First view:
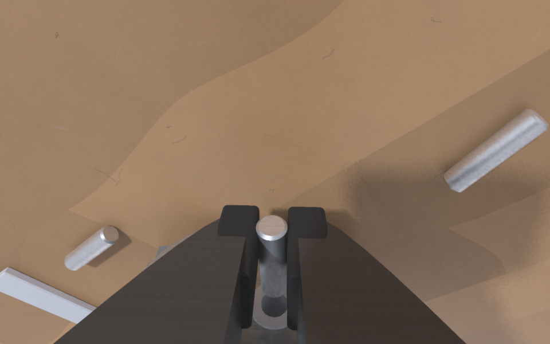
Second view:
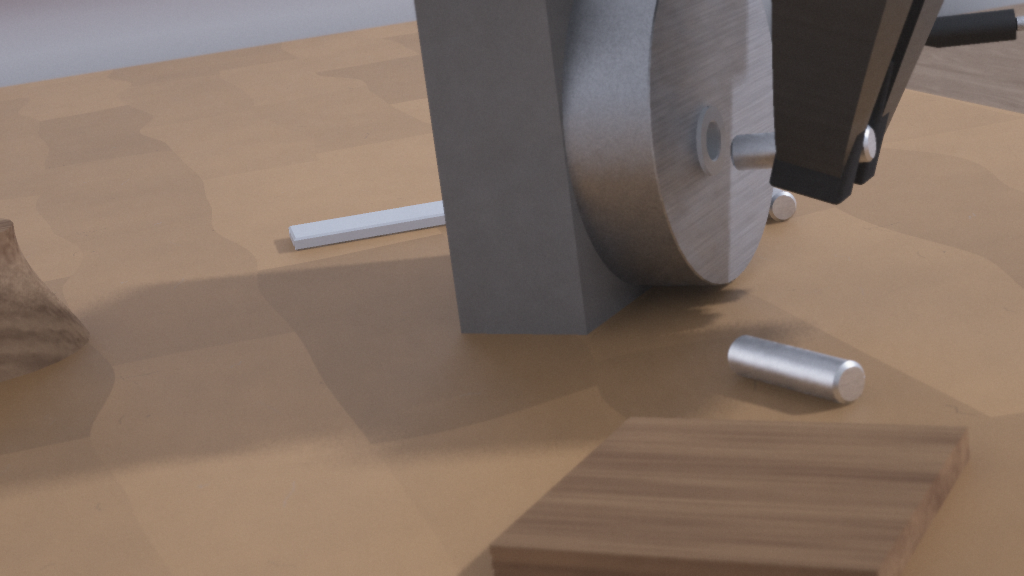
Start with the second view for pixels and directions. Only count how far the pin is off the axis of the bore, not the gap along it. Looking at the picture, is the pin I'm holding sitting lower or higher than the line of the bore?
lower
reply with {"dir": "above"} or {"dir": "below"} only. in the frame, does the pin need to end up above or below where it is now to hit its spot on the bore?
{"dir": "above"}
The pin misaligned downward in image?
Yes
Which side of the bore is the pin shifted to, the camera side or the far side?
The far side, 0.7 mm.
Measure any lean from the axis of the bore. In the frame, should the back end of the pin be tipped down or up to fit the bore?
down
